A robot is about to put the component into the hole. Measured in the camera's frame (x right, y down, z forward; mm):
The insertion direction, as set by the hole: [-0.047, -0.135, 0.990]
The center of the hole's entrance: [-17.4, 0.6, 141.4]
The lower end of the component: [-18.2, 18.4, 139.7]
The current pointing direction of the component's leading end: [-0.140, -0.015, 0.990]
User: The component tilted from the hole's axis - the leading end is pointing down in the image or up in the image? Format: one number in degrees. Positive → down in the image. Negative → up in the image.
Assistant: 7
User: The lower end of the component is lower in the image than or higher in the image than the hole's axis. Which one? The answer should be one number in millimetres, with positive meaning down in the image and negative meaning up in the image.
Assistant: 17.3
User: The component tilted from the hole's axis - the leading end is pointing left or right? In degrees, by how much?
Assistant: 5° left
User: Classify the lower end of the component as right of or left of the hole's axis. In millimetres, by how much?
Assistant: 1.0 mm left
